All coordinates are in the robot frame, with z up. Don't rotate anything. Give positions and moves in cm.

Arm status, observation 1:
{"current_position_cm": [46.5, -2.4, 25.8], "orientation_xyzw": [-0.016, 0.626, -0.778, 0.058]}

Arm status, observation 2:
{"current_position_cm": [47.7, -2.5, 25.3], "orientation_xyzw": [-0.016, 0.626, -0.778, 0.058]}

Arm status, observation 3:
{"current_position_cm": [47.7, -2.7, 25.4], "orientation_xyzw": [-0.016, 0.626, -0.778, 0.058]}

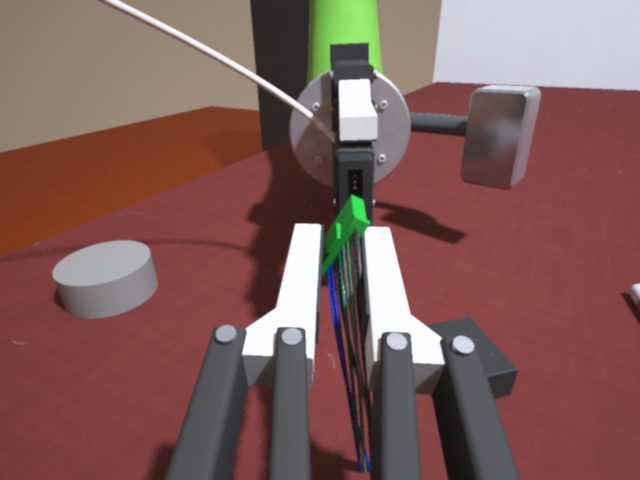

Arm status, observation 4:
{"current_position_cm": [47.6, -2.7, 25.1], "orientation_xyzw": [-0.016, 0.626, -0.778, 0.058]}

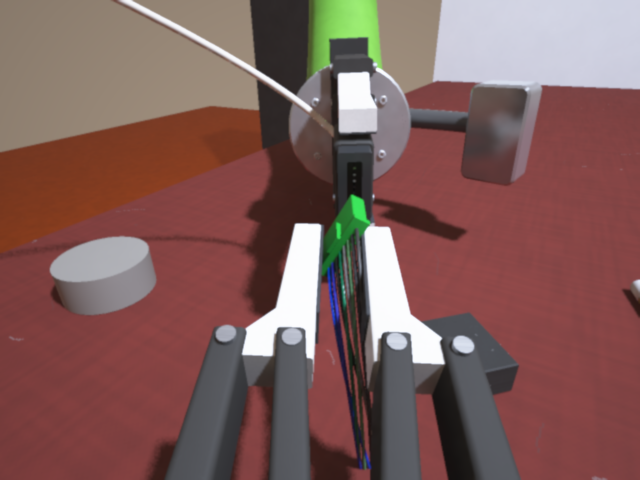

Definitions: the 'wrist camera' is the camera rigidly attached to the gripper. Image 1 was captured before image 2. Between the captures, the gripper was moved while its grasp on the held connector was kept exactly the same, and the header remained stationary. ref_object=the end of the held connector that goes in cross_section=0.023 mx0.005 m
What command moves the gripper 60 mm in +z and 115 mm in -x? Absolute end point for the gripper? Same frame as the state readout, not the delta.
[36.1, -2.7, 31.1]
